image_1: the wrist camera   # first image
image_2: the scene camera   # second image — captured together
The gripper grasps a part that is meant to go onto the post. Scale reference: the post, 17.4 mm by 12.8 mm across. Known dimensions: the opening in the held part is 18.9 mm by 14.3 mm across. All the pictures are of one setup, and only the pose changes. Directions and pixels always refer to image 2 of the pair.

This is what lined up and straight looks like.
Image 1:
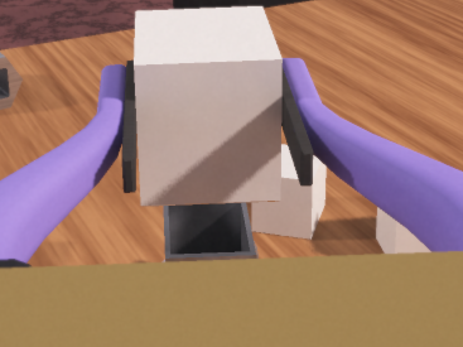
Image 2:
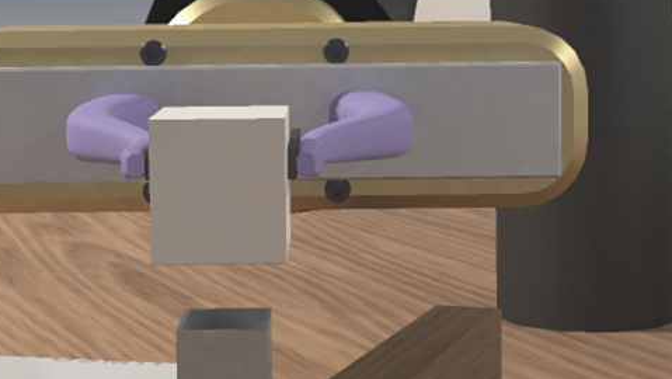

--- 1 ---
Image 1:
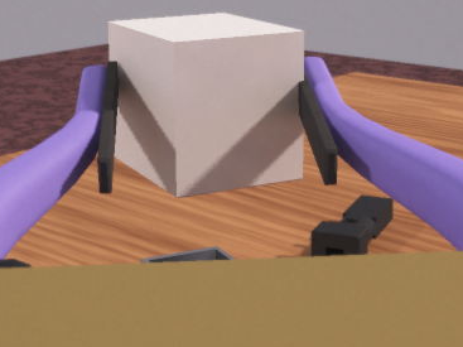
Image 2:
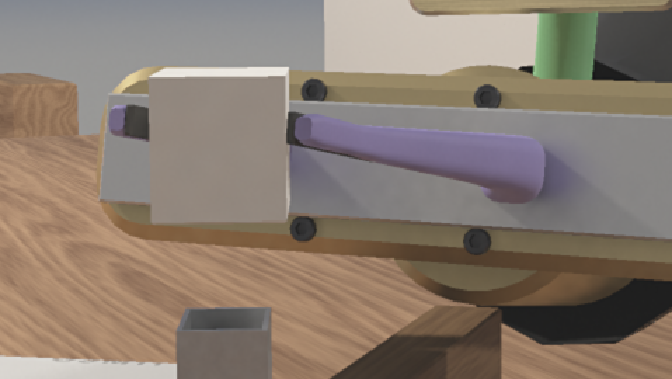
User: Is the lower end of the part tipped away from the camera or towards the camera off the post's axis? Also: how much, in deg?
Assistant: 0 degrees
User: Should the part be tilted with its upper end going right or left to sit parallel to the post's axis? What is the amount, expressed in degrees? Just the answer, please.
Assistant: 0 degrees
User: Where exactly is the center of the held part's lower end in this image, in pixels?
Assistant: (223, 212)
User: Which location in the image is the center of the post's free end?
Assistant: (225, 318)
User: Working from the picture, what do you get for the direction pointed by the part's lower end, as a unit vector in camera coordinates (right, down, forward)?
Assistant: [0.01, 1.00, 0.09]

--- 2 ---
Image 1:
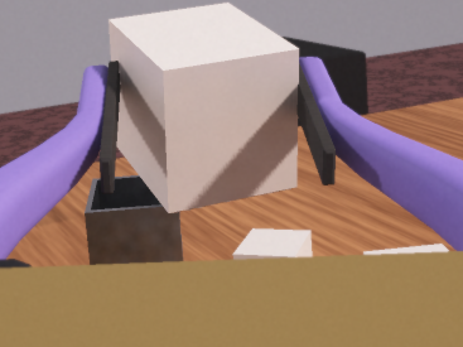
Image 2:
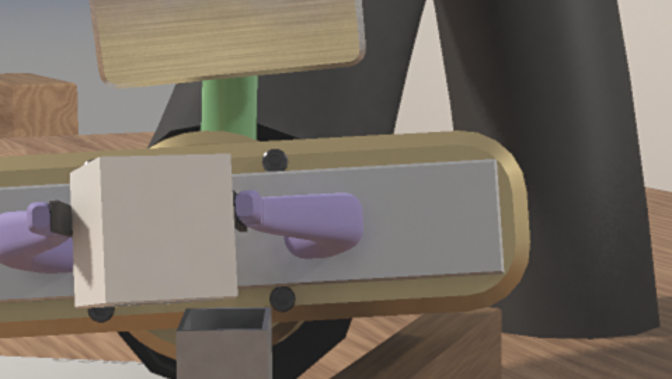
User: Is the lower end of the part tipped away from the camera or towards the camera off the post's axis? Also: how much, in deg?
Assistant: towards, 11 degrees
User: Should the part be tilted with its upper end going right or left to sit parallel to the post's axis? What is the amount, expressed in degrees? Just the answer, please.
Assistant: right, 2 degrees
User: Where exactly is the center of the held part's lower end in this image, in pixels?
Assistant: (154, 303)
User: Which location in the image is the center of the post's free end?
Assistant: (225, 318)
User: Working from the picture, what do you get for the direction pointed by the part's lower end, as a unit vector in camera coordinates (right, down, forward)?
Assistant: [0.06, 0.99, -0.11]

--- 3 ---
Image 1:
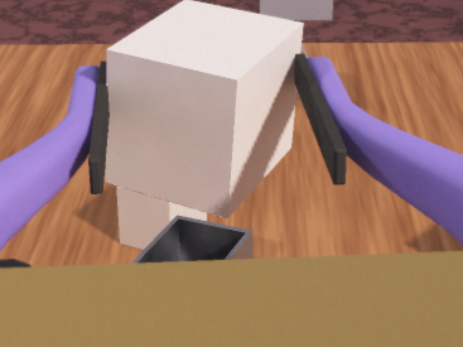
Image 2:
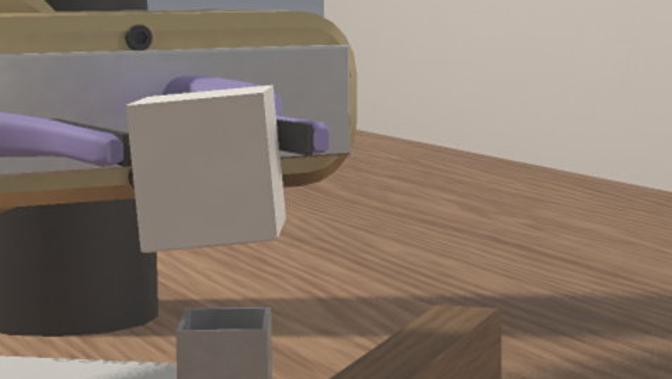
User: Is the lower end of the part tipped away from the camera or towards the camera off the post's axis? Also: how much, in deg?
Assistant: towards, 1 degree
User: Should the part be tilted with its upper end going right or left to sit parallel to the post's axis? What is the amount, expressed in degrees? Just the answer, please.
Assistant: right, 5 degrees
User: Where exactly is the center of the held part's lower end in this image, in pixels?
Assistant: (217, 236)
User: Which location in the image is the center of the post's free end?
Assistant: (225, 318)
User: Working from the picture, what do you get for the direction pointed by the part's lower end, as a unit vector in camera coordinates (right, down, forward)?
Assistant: [0.09, 0.99, 0.07]

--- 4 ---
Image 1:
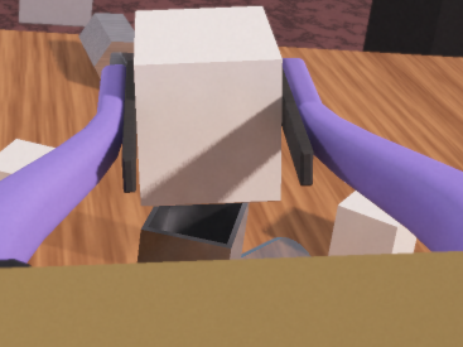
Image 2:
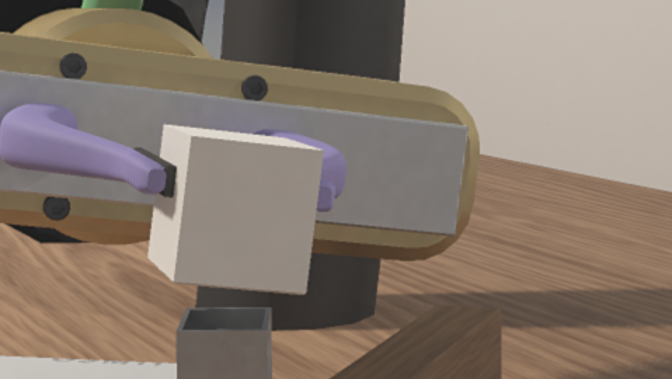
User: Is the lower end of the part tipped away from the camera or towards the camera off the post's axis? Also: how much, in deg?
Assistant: towards, 2 degrees
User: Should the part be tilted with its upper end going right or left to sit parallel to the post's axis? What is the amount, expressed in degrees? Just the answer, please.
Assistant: left, 8 degrees
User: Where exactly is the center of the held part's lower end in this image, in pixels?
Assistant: (223, 276)
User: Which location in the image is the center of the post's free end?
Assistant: (225, 318)
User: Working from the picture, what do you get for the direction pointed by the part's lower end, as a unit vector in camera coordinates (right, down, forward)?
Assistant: [-0.12, 0.99, 0.04]
